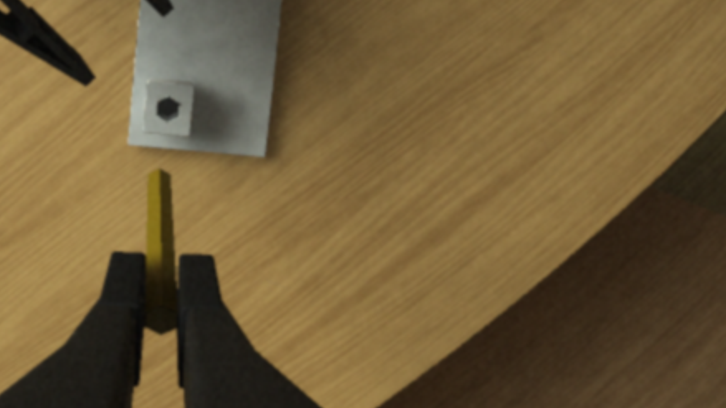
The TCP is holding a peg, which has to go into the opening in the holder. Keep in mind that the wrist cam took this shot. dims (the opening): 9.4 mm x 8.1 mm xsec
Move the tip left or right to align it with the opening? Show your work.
Tip at (159, 179), opening at (168, 109)
Gap along the axis ≈ 43.3 mm
Pushed straight in, it lands at (160, 155)
Its miss has a component of 7.7 px left
Scale that way ≈ 2.75 px/mm
Offset = 7.7 / 2.75 = 2.8 mm
Answer: right
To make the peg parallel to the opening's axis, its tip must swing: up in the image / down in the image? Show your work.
Tip at (159, 179)
50 mm back along its center line: (160, 262)
If it were straight, that would be at (156, 223)
The difference has a component of 40.5 px down in the image
At about 3.98 px/mm, that's 40.5 / 3.98 = 10.2 mm
Its back end leans asin(10.2 / 50) = 12° that way, so its tip points up in the image
Answer: down
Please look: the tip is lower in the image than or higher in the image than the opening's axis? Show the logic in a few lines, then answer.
Tip at (159, 179), opening at (168, 109)
Gap along the axis ≈ 43.3 mm
Pushed straight in, it lands at (160, 155)
Its miss has a component of 46.0 px down in the image
Scale that way ≈ 2.72 px/mm
Offset = 46.0 / 2.72 = 16.9 mm
Answer: lower
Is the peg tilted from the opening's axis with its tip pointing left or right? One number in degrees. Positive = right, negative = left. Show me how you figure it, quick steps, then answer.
Tip at (159, 179)
50 mm back along its center line: (160, 262)
If it were straight, that would be at (156, 223)
The difference has a component of 3.9 px right
At about 4.17 px/mm, that's 3.9 / 4.17 = 0.9 mm
Its back end leans asin(0.9 / 50) = 1° that way, so its tip points left
Answer: -1
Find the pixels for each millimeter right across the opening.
2.8
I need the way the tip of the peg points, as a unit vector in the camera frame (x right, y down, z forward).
[-0.04, -0.41, 0.91]
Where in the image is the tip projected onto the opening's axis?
(168, 124)
